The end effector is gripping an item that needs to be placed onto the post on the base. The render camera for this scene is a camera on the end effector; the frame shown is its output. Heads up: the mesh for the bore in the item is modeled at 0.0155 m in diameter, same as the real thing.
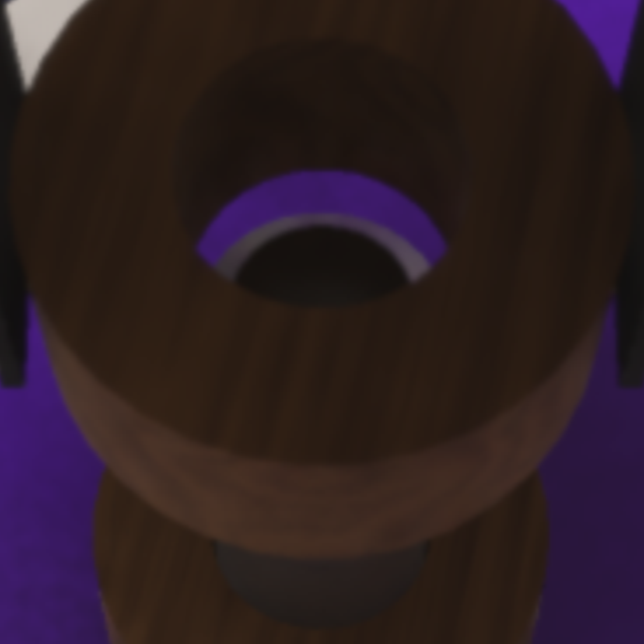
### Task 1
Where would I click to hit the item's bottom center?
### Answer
x=322, y=291
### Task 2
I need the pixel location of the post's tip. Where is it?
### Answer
x=322, y=304
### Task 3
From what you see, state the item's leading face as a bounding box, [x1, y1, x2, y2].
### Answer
[44, 48, 600, 558]
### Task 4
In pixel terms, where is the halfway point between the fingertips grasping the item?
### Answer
x=322, y=261
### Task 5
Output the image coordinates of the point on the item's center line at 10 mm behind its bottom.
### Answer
x=322, y=218
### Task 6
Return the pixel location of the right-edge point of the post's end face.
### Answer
x=415, y=305
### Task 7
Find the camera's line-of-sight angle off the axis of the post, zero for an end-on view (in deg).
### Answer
29.0
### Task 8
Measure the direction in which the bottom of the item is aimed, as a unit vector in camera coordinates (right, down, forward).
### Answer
[0.00, 0.39, 0.92]
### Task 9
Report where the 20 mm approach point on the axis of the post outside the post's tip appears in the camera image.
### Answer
x=323, y=114
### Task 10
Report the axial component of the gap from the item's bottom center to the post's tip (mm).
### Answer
2.0
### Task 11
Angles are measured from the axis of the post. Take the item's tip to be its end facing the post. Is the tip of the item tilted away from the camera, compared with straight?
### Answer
Yes
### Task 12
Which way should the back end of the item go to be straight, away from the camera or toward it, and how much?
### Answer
Away from the camera, 6.1 degrees.
